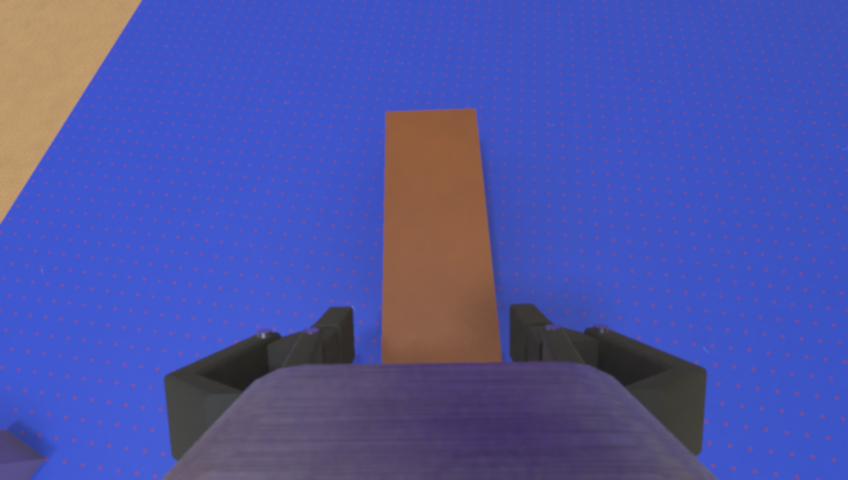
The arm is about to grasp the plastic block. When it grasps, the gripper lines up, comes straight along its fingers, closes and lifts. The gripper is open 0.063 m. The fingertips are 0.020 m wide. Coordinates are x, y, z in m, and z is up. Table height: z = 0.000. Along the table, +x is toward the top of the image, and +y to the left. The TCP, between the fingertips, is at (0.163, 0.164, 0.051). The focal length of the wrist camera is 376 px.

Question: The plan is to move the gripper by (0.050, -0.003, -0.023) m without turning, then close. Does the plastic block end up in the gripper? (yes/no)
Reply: yes

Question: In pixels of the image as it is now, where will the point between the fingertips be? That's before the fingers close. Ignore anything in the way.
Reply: (437, 240)
